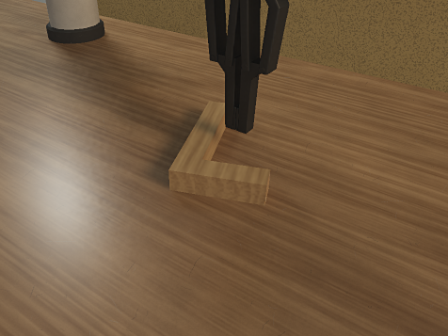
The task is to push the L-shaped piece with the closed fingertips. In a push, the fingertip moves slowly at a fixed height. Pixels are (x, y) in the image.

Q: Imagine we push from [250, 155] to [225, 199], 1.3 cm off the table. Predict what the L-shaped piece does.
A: It slides, and turns clockwise by about 25° (seen from above).
